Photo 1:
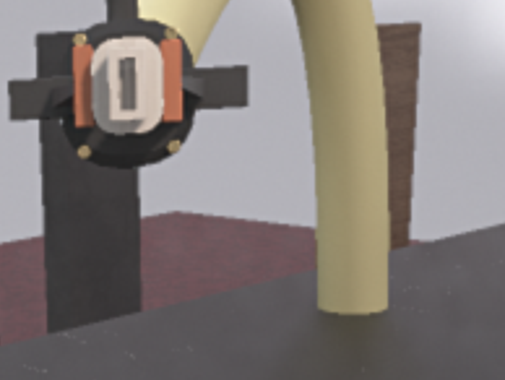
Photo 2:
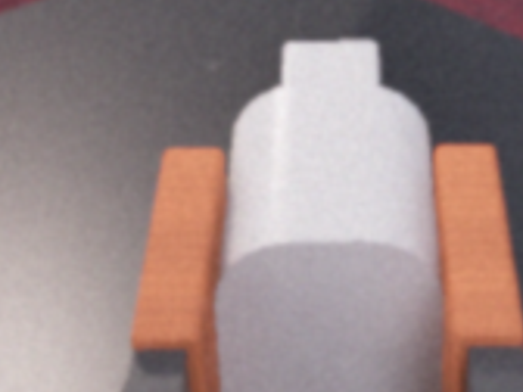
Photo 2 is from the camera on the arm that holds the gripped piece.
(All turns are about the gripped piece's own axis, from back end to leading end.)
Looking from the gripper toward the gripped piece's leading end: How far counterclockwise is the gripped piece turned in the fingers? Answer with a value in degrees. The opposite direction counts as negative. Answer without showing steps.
0
